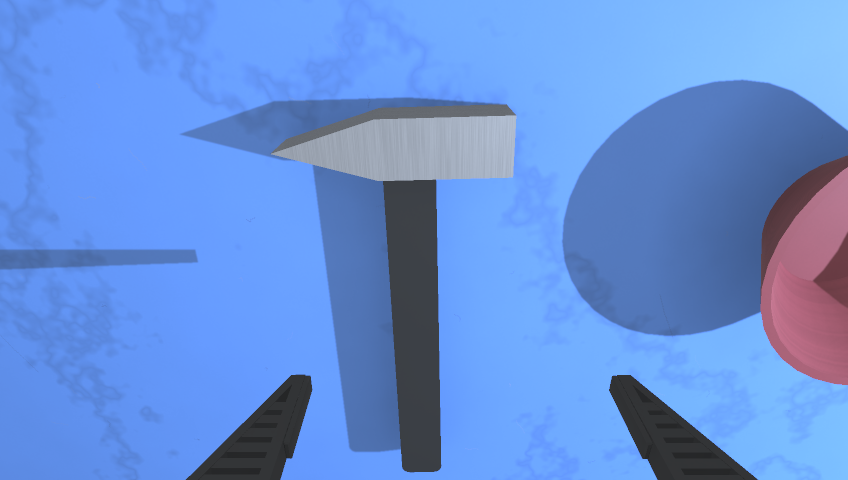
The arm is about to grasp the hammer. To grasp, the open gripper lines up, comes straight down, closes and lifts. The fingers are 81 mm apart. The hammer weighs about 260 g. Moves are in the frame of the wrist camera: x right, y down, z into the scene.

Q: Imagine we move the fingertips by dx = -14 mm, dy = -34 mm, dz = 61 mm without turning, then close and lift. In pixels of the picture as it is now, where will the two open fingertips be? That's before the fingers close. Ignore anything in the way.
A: (312, 251) and (515, 251)

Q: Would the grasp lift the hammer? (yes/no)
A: yes
